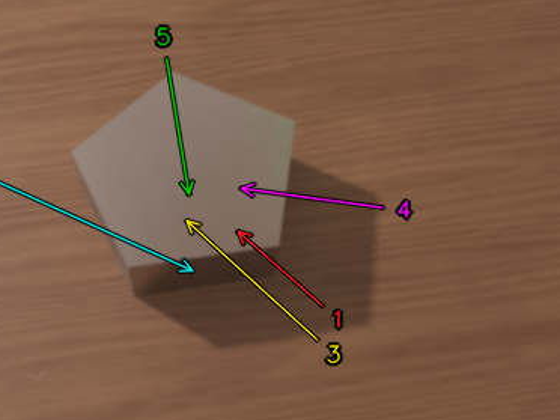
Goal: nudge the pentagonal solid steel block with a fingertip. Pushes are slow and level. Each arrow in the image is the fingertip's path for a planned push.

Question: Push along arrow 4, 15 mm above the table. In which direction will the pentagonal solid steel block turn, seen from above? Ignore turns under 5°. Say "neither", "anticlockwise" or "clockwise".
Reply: neither
